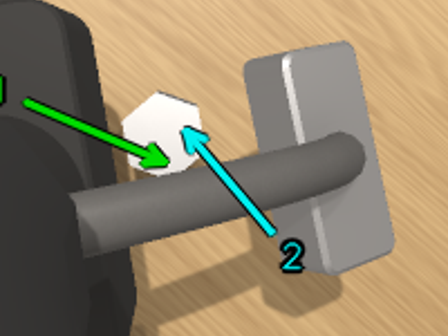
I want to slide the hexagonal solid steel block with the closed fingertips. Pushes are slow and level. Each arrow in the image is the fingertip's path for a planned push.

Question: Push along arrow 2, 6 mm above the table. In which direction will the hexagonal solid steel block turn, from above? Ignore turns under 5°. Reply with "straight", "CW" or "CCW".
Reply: CCW
